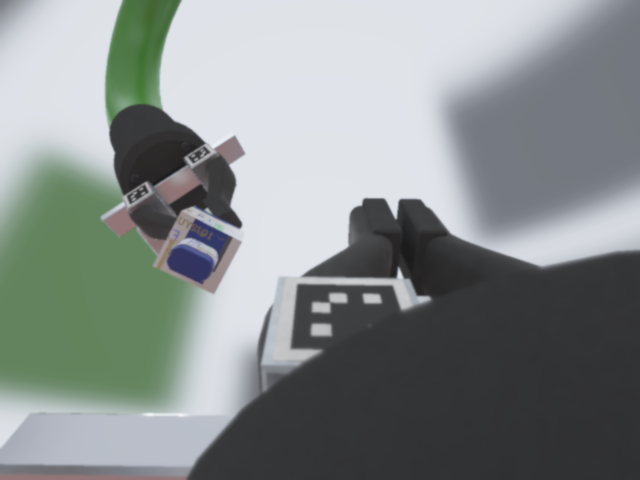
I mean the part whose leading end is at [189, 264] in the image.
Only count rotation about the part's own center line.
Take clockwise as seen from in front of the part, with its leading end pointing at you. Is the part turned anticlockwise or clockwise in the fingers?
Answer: anticlockwise
